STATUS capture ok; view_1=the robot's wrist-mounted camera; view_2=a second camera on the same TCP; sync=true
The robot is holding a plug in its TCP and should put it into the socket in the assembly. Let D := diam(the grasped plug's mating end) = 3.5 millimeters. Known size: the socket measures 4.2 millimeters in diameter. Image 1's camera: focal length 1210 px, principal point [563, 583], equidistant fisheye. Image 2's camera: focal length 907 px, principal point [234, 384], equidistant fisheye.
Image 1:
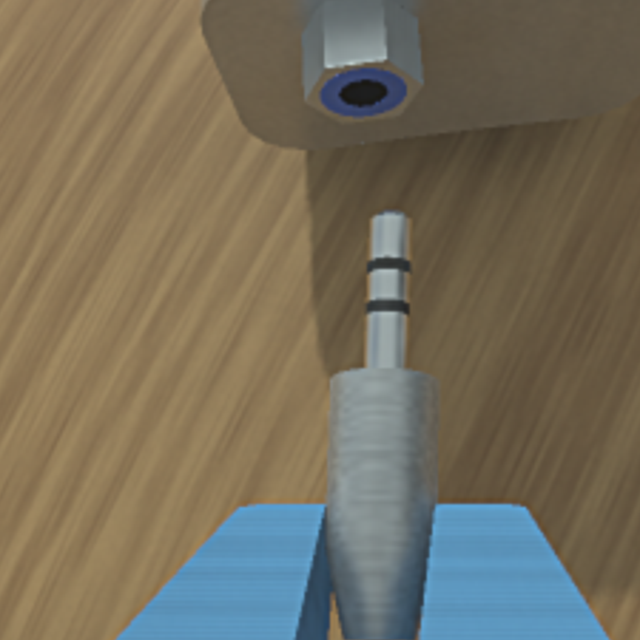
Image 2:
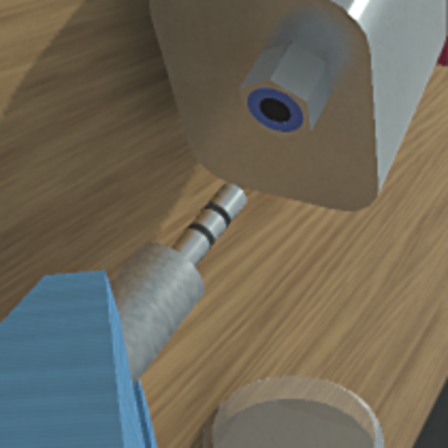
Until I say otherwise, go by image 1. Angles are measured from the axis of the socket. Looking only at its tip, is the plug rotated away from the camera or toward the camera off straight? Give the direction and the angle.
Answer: Toward the camera, 6.3°
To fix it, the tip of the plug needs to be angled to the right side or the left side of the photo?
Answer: It needs to be angled to the left side.
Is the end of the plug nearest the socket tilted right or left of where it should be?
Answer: right
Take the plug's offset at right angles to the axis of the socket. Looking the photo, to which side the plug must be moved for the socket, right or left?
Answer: Left
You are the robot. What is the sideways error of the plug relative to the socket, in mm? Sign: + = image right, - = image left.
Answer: +1.6 mm
